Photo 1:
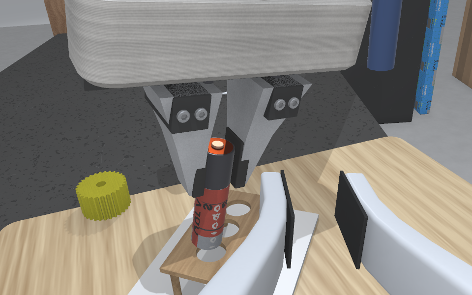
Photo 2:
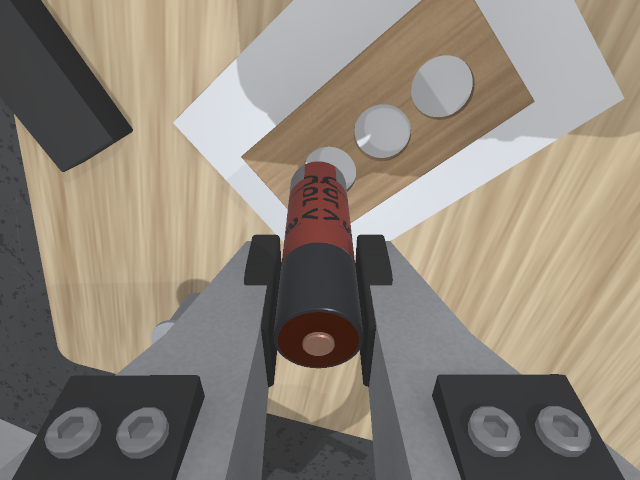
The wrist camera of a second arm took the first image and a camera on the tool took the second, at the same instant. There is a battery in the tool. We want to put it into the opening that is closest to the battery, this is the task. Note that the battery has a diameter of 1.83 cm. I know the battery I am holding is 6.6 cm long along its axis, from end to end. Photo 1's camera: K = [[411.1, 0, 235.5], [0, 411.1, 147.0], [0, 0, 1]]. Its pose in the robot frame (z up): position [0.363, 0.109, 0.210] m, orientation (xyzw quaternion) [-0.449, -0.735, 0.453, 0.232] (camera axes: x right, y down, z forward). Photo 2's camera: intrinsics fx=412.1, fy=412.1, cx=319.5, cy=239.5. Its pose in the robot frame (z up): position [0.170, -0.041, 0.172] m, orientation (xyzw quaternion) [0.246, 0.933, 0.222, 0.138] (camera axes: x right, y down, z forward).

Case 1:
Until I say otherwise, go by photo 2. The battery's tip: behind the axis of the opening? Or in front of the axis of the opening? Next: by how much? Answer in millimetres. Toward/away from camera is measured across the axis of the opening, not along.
1.5 mm behind
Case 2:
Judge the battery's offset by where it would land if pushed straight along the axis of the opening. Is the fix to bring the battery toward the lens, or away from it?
Toward the lens, 1.5 mm.
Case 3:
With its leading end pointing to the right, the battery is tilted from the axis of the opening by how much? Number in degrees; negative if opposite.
-11
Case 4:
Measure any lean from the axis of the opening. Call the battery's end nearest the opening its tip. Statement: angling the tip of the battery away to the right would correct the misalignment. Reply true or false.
true
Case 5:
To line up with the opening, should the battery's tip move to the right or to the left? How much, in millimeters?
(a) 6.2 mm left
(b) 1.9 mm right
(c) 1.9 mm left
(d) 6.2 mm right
b
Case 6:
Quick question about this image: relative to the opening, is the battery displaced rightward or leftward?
It's displaced leftward.
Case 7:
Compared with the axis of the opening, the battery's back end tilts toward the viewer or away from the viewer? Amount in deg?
3° away
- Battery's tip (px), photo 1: (206, 239)
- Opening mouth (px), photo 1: (211, 251)
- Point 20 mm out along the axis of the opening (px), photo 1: (207, 225)
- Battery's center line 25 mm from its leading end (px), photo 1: (210, 206)
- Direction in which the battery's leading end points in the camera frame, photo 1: [-0.12, 0.85, 0.51]
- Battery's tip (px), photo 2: (318, 186)
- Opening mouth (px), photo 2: (329, 172)
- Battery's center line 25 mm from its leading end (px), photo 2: (318, 229)
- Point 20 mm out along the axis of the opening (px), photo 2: (321, 195)
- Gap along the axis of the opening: 11.0 mm
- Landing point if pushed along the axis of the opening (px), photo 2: (323, 174)
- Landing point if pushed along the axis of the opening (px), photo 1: (208, 253)
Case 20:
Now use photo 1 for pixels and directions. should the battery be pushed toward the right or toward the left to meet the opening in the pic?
toward the right
